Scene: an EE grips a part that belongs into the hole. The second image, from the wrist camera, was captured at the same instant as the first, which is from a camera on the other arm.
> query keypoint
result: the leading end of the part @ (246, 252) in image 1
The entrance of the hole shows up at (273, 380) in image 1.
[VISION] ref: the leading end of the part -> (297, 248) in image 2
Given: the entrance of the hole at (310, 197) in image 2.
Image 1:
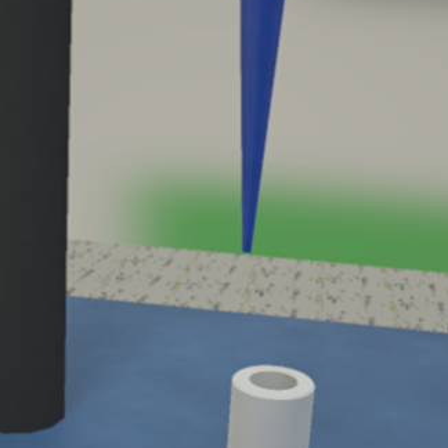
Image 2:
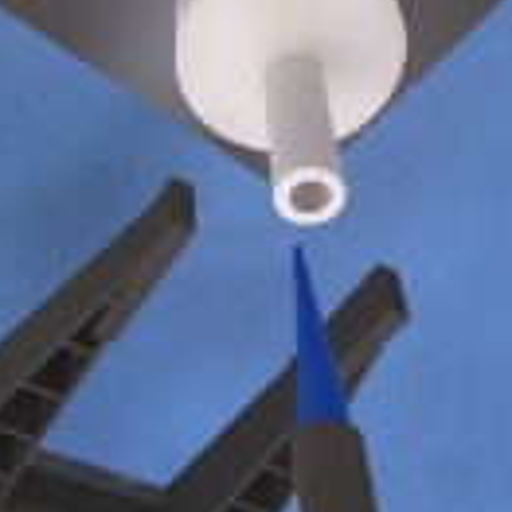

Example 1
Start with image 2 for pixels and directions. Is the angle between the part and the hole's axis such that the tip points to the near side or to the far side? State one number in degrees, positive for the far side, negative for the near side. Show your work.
If it were straight, the part would be seen about 39° from end-on
It's seen about 37° from end-on
Its back end leans 39 - 37 = 2° to the near side, so its tip points to the far side
Answer: 2

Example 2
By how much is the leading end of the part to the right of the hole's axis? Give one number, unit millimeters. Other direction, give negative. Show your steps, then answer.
Tip at (297, 248), hole at (310, 197)
Gap along the axis ≈ 22.0 mm
Pushed straight in, it lands at (288, 178)
Its miss has a component of 18.5 px left
Scale that way ≈ 5.12 px/mm
Offset = 18.5 / 5.12 = 3.6 mm
Answer: -3.6

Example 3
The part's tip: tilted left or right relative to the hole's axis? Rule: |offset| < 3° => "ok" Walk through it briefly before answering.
Tip at (297, 248)
50 mm back along its center line: (329, 458)
If it were straight, that would be at (324, 467)
The difference has a component of 6.6 px right
At about 7.16 px/mm, that's 6.6 / 7.16 = 0.9 mm
Its back end leans asin(0.9 / 50) = 1° that way, so its tip points left
Answer: ok

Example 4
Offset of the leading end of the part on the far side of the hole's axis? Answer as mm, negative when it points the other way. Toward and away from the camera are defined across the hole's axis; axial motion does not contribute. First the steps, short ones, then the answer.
Image 2: tip at (297, 248), hole at (310, 197)
Image 1: tip at (246, 252), hole at (273, 380)
Let g be the gap along the axis, d the offset away from image 2's camera, and s the offset to the right in image 2
s ≈ -3.6 mm
In image 2 it looks 8.8 mm out along the axis: 0.59 g + 0.8 d + 0.01 s = 8.8
In image 1 it looks 20.8 mm out along the axis: 0.92 g - 0.27 d + 0.27 s = 20.8
Solving: g = 22.1 mm, d = -5.3 mm
Answer: -5.3
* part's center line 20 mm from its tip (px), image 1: (254, 130)
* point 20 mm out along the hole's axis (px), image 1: (283, 268)
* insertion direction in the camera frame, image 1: [-0.06, 0.96, 0.27]
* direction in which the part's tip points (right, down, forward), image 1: [-0.05, 0.97, 0.23]
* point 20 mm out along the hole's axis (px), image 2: (319, 260)
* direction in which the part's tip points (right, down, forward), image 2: [0.03, -0.58, 0.81]
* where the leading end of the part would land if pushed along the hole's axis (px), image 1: (237, 374)

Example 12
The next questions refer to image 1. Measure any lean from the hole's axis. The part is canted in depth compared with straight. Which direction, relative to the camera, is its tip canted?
Toward the camera

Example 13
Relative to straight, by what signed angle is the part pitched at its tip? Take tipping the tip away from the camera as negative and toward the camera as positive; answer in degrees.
+2°
